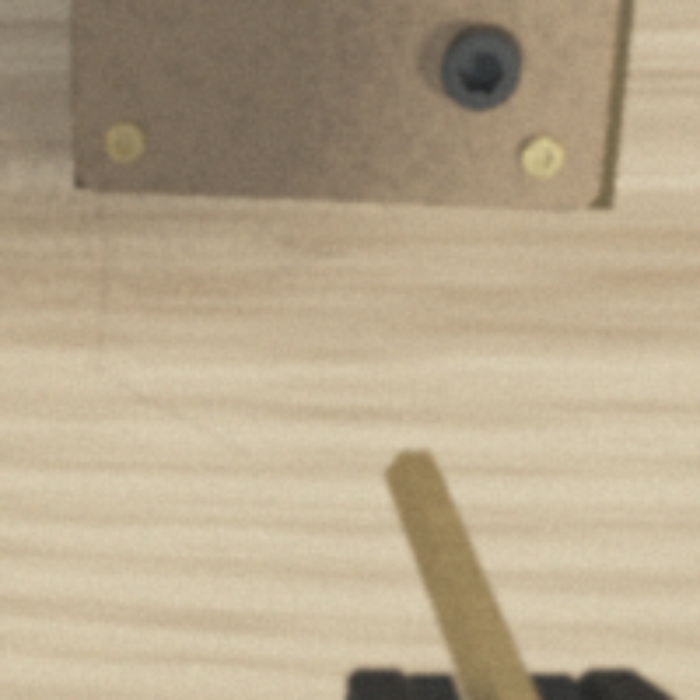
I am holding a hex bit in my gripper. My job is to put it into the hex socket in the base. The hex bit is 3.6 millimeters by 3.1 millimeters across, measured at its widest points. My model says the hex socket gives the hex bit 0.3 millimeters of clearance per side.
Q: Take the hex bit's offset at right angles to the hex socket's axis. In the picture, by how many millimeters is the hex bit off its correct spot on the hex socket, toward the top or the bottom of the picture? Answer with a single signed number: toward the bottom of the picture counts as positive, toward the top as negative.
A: +5.6 mm
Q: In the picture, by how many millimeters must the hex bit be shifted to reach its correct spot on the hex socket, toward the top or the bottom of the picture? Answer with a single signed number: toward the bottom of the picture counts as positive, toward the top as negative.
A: -5.6 mm
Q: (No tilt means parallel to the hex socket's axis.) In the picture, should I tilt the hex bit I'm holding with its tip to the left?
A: No
